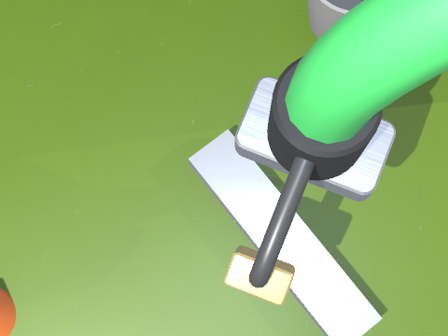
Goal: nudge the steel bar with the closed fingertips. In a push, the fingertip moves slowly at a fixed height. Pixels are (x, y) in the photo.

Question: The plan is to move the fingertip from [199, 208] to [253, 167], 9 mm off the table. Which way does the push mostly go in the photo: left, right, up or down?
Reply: right

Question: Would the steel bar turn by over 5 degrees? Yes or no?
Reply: Yes
